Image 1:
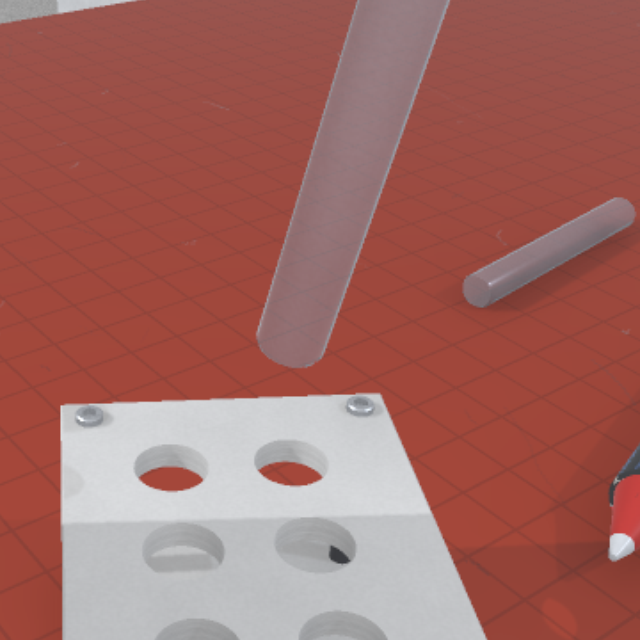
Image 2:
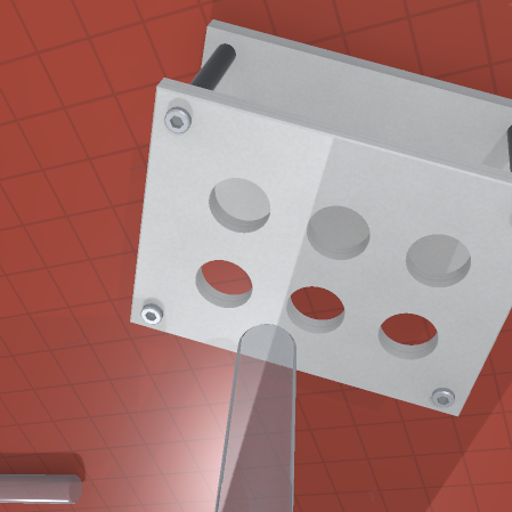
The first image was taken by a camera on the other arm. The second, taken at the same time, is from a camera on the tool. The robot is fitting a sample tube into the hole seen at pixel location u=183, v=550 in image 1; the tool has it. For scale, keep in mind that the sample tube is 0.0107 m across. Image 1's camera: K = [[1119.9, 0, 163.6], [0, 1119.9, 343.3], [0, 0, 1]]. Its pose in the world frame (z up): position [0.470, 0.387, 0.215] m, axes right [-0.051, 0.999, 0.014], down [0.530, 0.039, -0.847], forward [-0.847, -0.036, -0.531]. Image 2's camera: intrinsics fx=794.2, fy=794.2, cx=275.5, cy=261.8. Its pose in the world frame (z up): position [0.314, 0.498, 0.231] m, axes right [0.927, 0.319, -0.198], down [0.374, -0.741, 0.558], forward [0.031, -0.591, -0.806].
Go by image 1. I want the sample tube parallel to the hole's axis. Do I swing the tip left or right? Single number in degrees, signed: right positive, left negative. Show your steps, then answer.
Tip at [288, 347]
50 mm back along its center line: [387, 46]
If it were straight, that would be at [316, 23]
The difference has a component of 70.0 px right
At about 7.84 px/mm, that's 70.0 / 7.84 = 8.9 mm
Its back end leans asin(8.9 / 50) = 10° that way, so its tip points left
=> 10
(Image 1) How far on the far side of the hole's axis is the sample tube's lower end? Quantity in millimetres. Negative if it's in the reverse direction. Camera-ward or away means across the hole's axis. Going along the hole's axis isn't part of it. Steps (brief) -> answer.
Image 1: tip at [288, 347], hole at [183, 550]
Image 2: tip at [267, 346], hole at [315, 310]
Let g be the gap along the axis, d the offset away from image 1's camera, and s the offset to the right in image 1
s ≈ 14.8 mm
In image 1 it looks 31.4 mm out along the axis: 0.74 g + 0.67 d - 0.04 s = 31.4
In image 2 it looks -6.8 mm across the axis (right is positive): -0.98 d + 0.2 s = -6.8
Solving: g = 34.2 mm, d = 10.0 mm
=> 10.0
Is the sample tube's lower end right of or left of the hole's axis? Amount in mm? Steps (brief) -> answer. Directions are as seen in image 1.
Tip at [288, 347], hole at [183, 550]
Gap along the axis ≈ 34.2 mm
Pushed straight in, it lands at [274, 516]
Its miss has a component of 88.8 px right
Scale that way ≈ 6.0 px/mm
Offset = 88.8 / 6.0 = 14.8 mm
=> Right, 14.8 mm
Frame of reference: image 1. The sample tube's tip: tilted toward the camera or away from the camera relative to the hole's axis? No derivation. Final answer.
Away
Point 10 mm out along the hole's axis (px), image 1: [184, 503]
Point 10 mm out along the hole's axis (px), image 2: [308, 338]
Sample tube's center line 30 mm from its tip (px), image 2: [258, 457]
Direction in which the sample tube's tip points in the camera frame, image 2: [0.03, -0.46, 0.89]
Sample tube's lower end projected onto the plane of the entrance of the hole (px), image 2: [299, 245]
